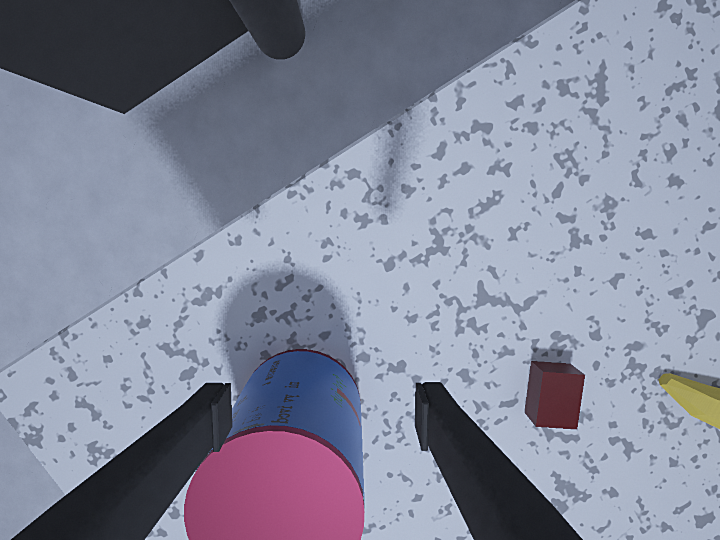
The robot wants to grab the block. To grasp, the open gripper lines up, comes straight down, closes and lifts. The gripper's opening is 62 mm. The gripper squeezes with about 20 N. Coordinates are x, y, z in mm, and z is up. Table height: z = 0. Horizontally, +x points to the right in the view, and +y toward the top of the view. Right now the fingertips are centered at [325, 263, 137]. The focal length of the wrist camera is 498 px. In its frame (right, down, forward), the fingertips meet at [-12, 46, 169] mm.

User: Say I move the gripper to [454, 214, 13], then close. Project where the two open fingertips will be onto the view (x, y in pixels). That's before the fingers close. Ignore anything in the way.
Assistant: [498, 397] and [600, 396]

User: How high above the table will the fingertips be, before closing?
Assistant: 13 mm

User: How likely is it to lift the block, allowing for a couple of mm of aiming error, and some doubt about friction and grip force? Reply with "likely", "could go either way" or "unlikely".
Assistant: likely

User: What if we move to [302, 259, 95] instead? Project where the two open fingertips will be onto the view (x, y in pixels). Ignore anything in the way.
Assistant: [202, 373] and [348, 372]

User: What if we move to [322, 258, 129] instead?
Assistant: [227, 410] and [402, 409]
